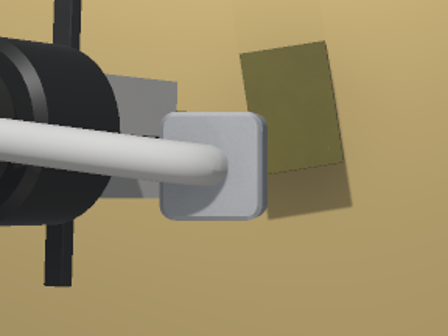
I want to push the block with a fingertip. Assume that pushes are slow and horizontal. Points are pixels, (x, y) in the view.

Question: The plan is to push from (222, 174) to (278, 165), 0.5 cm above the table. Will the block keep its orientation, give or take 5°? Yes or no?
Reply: No
